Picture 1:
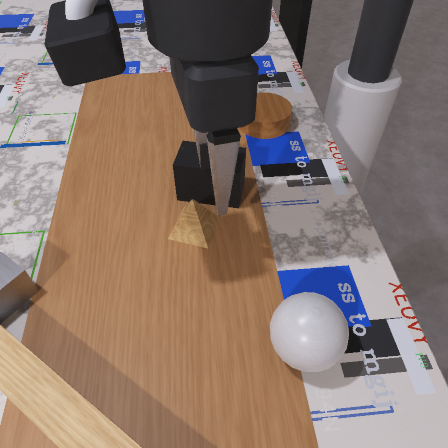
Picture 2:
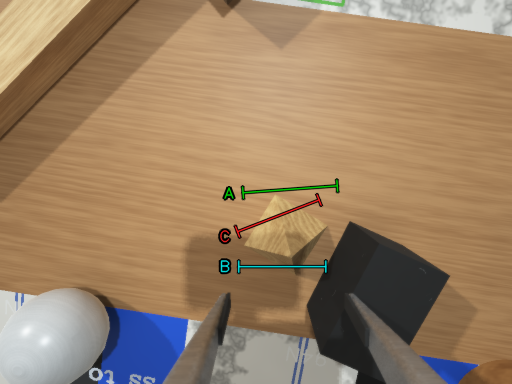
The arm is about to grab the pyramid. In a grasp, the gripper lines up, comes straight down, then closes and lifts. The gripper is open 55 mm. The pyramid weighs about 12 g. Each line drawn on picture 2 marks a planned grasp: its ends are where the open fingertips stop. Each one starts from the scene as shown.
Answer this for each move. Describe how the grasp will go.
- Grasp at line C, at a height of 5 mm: It slips out of the fingers as they lift.
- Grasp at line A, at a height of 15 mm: The fingers miss it, and close on air.
